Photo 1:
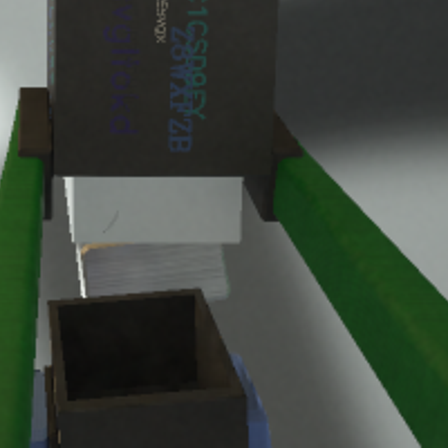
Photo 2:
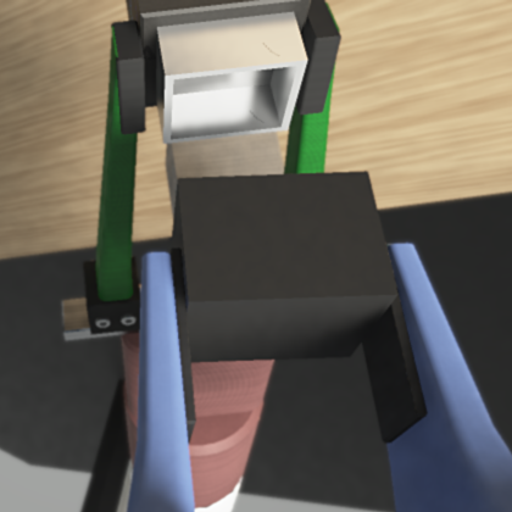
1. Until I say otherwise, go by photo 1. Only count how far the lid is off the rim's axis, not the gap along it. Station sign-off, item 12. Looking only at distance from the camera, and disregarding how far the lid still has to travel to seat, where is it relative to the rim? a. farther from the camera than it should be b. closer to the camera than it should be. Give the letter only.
a
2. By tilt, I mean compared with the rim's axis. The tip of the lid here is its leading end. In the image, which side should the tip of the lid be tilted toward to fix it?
Right
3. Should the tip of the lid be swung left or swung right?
It should be swung right.
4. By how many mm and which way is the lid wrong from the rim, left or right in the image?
0.8 mm left
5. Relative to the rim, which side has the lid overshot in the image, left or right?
Left
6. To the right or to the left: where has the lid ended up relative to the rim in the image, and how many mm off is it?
To the left, 0.8 mm
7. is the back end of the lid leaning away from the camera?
yes
